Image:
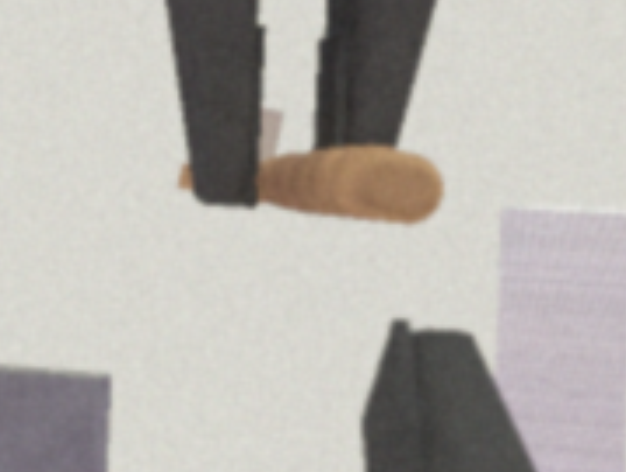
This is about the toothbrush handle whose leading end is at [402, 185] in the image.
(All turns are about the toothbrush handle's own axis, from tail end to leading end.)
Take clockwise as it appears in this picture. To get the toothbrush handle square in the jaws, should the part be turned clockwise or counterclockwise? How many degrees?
Counterclockwise, 8 degrees
